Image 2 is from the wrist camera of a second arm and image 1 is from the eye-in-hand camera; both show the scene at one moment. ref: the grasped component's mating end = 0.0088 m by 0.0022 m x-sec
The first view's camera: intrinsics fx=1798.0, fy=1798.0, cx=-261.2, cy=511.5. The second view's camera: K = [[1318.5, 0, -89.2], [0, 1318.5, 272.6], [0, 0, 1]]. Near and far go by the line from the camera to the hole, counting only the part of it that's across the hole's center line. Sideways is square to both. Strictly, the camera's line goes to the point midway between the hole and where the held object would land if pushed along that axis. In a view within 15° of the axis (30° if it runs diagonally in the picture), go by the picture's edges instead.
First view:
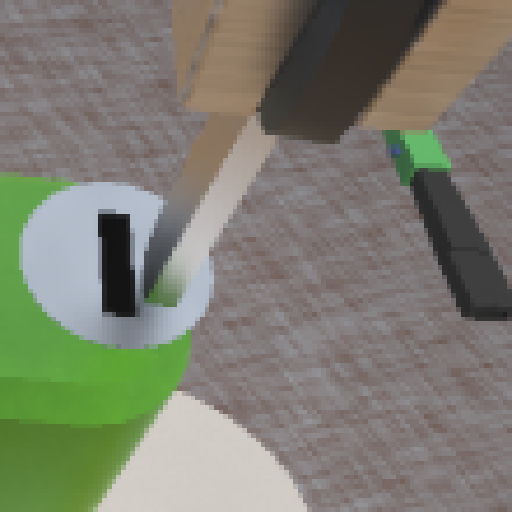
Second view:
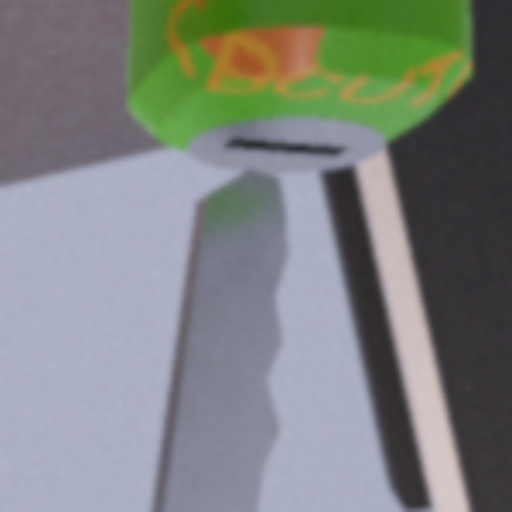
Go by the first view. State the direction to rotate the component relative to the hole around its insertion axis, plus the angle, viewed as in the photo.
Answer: counterclockwise, 9°
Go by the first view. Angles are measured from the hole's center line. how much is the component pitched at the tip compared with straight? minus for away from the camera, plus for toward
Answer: -10°
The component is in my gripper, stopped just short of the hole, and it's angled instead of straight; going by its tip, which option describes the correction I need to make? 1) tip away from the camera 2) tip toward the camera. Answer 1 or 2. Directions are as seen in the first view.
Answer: 2
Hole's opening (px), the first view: (116, 263)
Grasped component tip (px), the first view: (157, 267)
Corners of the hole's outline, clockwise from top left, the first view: (97, 211), (130, 214), (136, 317), (102, 314)
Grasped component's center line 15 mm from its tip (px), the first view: (211, 171)
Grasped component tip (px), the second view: (257, 177)
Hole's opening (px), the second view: (285, 146)
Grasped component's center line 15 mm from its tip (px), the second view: (233, 359)
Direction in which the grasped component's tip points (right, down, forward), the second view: [0.20, -0.94, 0.29]
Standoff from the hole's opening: 1.9 mm
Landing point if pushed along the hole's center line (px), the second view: (257, 154)
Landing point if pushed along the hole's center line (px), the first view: (150, 281)
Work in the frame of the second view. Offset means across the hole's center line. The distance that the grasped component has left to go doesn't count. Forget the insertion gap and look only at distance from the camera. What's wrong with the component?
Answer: Too far from the camera.
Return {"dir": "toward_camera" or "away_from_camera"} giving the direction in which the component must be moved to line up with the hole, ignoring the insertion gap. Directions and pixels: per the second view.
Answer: {"dir": "toward_camera"}
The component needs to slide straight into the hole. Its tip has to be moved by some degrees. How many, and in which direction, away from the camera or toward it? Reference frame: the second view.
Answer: 8 degrees, toward the camera.
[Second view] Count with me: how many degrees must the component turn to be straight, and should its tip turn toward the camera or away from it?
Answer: 8 degrees, toward the camera.
